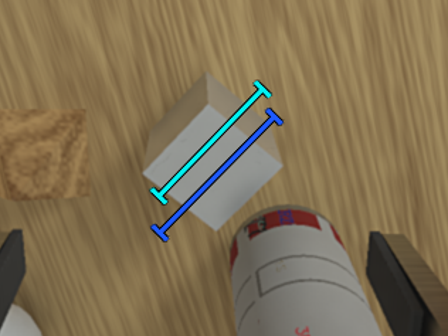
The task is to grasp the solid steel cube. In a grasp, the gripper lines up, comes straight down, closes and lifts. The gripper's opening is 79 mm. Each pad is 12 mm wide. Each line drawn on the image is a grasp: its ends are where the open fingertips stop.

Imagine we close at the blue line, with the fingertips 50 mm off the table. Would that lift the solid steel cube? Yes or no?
No
